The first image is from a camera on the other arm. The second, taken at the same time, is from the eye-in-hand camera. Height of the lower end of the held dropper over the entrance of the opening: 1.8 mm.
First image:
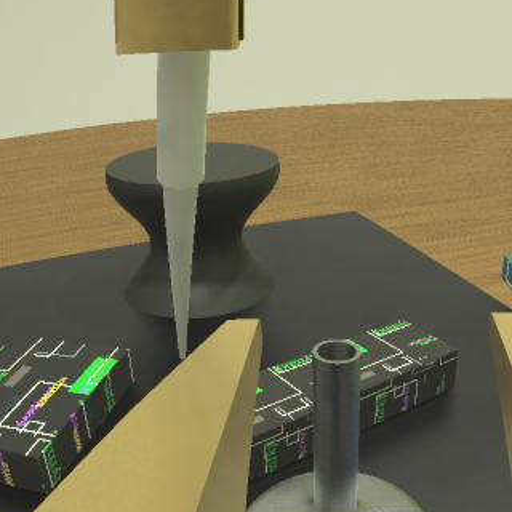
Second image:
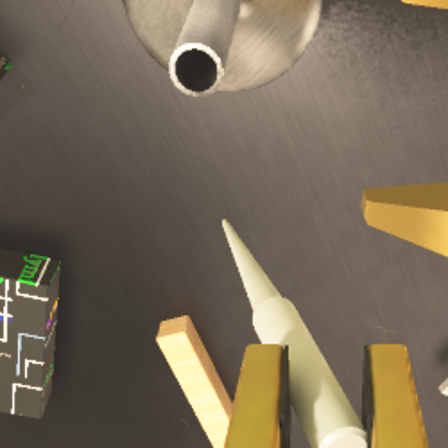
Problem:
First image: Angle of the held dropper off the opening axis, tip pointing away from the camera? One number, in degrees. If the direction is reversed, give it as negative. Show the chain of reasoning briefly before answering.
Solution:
If it were straight, the held dropper would be seen about 61° from end-on
It's seen about 43° from end-on
Its rear end leans 61 - 43 = 18° toward the camera, so its tip points away from the camera
Answer: 18
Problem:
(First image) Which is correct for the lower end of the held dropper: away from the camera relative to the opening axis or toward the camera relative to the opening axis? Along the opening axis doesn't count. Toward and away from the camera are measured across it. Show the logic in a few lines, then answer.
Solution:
The first image: tip at (182, 357), opening at (336, 351)
The second image: tip at (224, 221), opening at (196, 70)
Let g be the gap along the axis, d the offset away from the first image's camera, and s the offset to the right in the first image
s ≈ -41.3 mm
In the first image it looks -2.3 mm out along the axis: 0.87 g + 0.48 d + 0.06 s = -2.3
In the second image it looks 19.9 mm across the axis (right is positive): -0.91 d - 0.42 s = 19.9
Solving: g = 1.8 mm, d = -2.8 mm
Answer: toward
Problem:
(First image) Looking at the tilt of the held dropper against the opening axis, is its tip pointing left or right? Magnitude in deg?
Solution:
left, 5°
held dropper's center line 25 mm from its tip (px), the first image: (180, 285)
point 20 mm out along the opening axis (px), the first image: (337, 283)
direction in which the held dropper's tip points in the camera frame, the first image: [-0.18, 0.72, 0.67]
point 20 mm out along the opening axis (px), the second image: (185, 101)
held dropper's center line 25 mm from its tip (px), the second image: (244, 259)
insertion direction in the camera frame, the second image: [0.00, -0.65, 0.76]
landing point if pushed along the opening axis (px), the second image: (225, 218)
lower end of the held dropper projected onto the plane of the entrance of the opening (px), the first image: (183, 362)
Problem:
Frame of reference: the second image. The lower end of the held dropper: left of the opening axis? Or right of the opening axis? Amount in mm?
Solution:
right, 16.2 mm
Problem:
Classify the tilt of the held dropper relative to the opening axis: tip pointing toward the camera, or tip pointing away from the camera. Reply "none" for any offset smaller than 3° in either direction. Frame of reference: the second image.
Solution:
away
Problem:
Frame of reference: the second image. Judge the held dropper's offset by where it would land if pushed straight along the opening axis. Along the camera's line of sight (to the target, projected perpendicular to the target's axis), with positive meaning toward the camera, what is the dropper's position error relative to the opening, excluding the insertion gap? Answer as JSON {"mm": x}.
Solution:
{"mm": -38.0}
